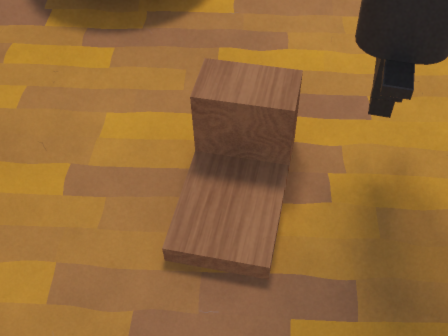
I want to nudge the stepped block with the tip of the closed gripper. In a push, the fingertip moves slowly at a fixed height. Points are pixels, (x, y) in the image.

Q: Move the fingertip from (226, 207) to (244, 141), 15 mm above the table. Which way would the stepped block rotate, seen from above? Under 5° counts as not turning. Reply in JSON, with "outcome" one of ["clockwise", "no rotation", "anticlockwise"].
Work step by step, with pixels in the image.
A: In the image, it goes mostly up.
The center of mass is at (241, 147). Projected to the push's height, it's at (241, 153).
The push's line passes through the center of mass.
Pushing up, through the center of mass, slides it with almost no turn.
Answer: {"outcome": "no rotation"}
